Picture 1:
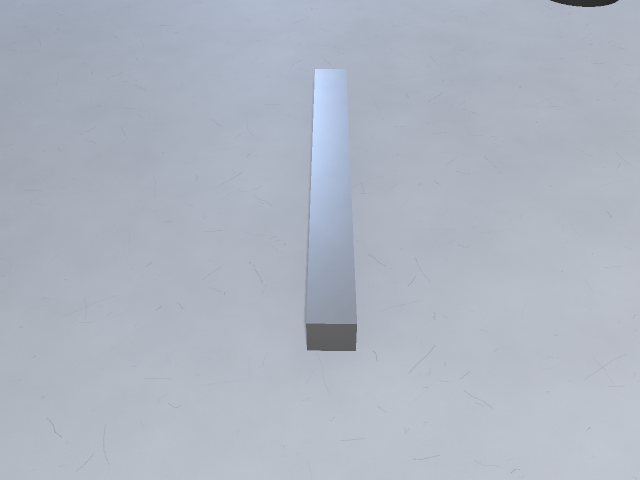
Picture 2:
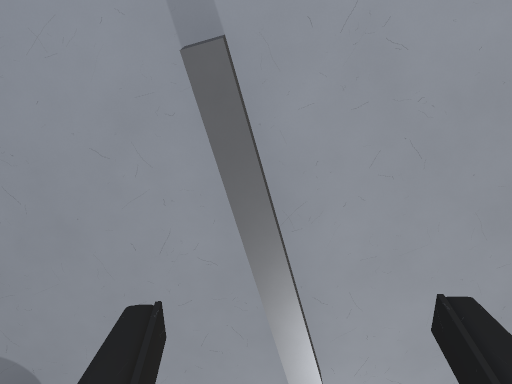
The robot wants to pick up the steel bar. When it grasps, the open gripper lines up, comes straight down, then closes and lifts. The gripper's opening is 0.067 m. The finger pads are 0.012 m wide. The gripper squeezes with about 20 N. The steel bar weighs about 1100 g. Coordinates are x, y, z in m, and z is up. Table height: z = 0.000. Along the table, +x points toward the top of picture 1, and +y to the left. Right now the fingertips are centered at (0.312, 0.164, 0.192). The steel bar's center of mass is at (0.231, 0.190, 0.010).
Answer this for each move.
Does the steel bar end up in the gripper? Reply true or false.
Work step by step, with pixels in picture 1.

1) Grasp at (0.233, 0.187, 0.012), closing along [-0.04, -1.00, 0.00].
Open fingertips: (285, 174) and (386, 176)
Their height above the table: 0.012 m
Way in: clear.
The fingers overlap it by 0.009 m from their tips.
Width at the pads: 0.025 m
Once gripped, the pads press on it head-on.
Weight: about 1100 g
Center of mass: (330, 178), 0.001 m horizontally from the middle of where it's gripped
The pads can hold that.
Answer: true
